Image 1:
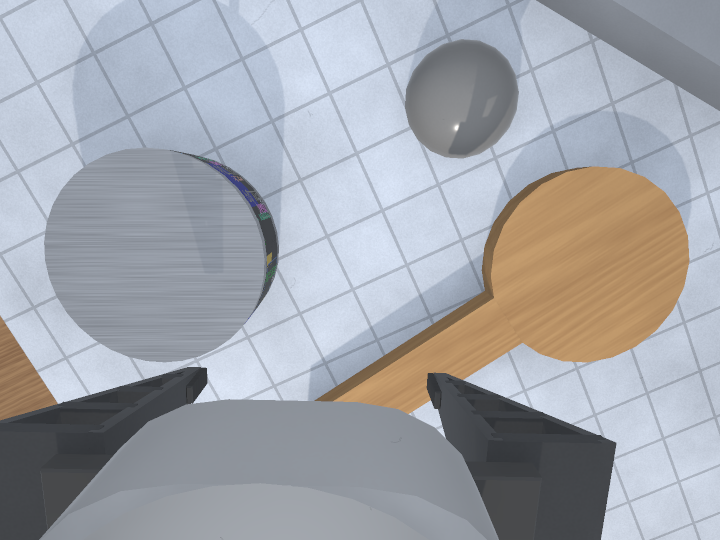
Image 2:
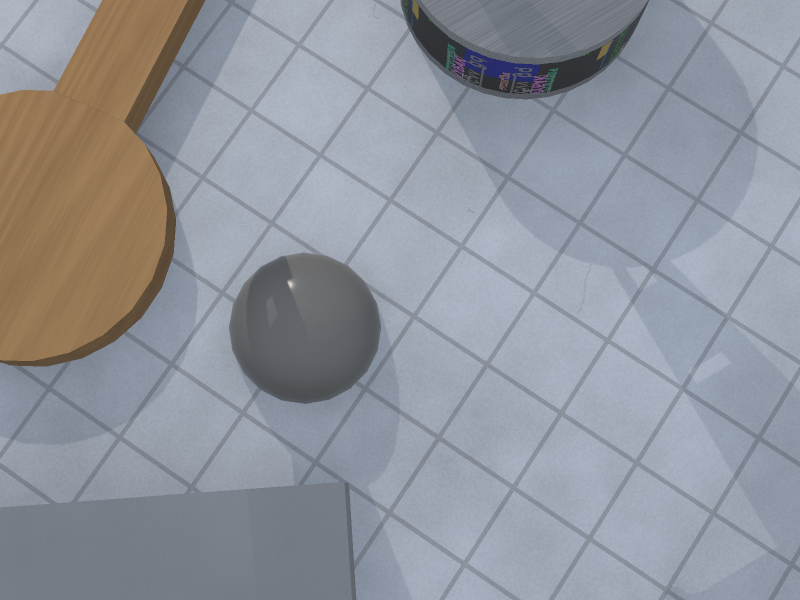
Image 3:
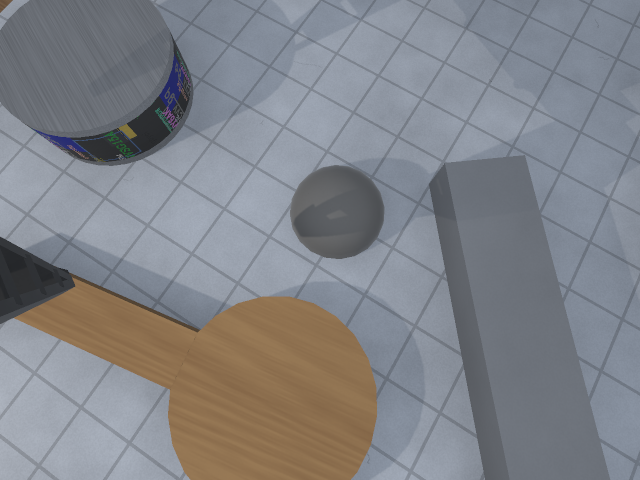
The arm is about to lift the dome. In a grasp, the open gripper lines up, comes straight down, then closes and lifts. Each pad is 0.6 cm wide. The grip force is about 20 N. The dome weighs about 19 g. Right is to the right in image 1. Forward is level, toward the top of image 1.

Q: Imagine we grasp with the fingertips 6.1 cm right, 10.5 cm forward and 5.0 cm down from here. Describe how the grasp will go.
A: It's held firmly, and lifts cleanly.

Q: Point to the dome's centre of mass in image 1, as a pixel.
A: [465, 97]
